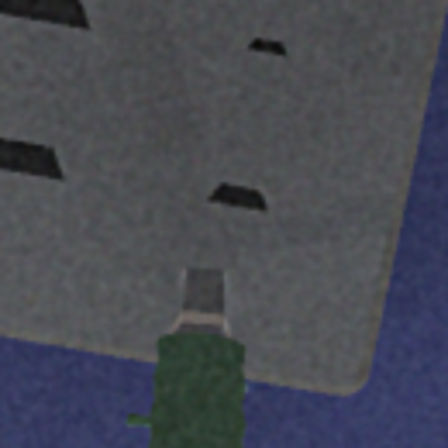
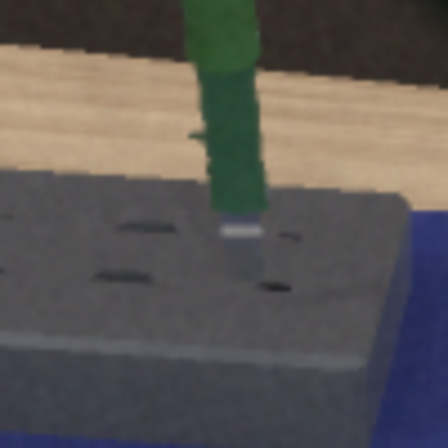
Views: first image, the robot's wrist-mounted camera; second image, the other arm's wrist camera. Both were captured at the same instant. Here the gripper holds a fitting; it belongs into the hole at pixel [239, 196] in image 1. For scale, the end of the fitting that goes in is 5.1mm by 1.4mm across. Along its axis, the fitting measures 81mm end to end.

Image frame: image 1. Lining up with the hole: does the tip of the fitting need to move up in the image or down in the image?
Up
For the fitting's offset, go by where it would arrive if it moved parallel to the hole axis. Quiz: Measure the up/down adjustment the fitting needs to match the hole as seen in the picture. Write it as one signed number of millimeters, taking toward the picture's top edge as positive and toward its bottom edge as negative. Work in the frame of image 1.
+6.0 mm
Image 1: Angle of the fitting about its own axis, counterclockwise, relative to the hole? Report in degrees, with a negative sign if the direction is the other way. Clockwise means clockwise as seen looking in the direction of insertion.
5
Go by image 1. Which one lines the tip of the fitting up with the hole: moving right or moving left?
Right
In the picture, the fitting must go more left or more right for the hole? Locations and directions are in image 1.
More right
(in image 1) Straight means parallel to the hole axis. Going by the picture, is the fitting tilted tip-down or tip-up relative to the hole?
tip-up
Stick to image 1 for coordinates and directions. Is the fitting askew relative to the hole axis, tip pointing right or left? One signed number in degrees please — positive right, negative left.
2
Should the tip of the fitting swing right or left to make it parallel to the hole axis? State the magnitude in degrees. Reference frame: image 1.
Left, 2 degrees
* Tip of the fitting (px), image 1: [204, 275]
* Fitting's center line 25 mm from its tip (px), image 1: [196, 433]
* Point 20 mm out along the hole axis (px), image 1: [246, 252]
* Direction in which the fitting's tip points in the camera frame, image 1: [0.04, -0.38, 0.92]
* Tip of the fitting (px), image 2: [247, 277]
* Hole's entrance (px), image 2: [272, 286]
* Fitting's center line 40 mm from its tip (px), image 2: [221, 32]
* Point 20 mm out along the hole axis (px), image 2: [267, 154]
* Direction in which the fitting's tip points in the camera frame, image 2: [0.02, 0.70, 0.71]
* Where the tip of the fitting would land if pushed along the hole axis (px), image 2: [248, 310]
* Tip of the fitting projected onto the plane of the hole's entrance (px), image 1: [204, 260]
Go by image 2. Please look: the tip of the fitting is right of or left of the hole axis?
Left
